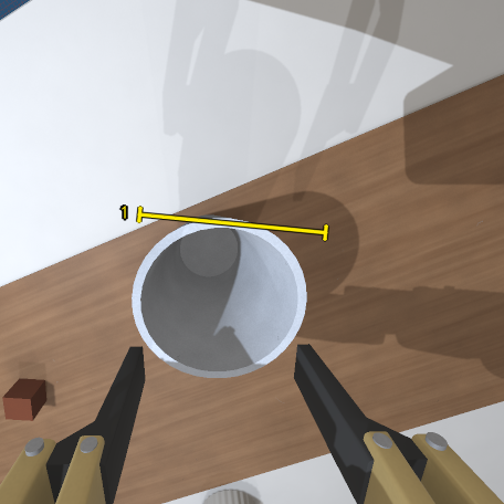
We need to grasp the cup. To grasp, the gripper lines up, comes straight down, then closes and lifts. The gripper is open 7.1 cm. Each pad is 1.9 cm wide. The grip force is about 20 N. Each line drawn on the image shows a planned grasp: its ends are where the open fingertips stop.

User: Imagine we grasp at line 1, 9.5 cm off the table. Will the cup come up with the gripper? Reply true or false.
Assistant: false
